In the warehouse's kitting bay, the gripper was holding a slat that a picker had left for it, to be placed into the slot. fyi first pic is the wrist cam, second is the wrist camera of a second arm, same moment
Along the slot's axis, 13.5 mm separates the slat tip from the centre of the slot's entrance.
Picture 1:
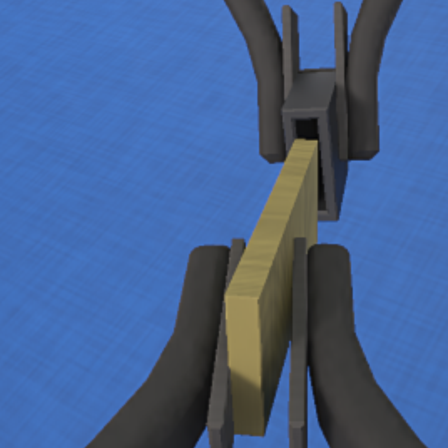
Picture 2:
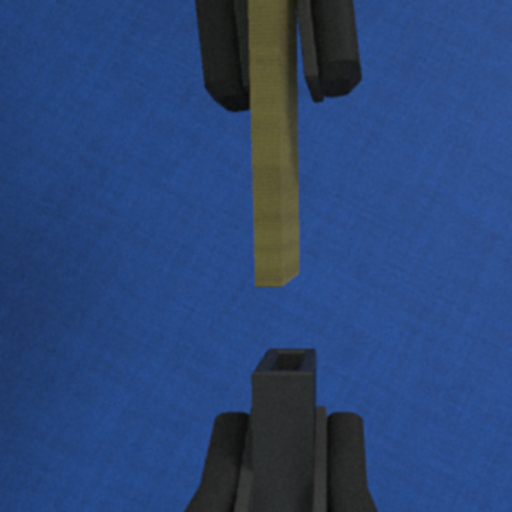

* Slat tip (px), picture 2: (279, 280)
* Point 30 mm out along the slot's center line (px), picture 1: (288, 243)
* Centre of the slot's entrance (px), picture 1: (310, 167)
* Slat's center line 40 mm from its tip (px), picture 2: (274, 20)
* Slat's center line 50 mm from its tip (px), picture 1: (253, 343)
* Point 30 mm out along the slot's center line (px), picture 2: (285, 179)
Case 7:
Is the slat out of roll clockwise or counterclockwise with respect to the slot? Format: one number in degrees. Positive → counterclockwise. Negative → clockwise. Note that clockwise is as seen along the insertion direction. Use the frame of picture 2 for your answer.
-5
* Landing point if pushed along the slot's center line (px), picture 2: (280, 360)
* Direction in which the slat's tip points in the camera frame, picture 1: [0.13, -0.36, 0.93]
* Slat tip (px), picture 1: (306, 190)
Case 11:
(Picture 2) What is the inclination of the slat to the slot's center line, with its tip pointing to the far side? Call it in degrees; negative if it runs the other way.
4
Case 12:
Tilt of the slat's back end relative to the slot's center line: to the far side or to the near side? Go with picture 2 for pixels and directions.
Near side
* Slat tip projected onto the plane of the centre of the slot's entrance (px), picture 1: (315, 160)
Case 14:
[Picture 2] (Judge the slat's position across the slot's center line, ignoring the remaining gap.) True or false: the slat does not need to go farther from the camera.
False
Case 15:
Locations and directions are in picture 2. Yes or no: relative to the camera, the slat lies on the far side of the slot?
No
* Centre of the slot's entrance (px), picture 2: (287, 358)
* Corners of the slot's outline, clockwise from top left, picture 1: (294, 120), (316, 119), (326, 212), (304, 212)
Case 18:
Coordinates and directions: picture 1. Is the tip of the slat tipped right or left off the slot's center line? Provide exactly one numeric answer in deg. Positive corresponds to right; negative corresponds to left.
1
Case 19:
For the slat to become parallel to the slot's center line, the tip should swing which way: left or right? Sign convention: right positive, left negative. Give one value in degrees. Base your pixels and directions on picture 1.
-1
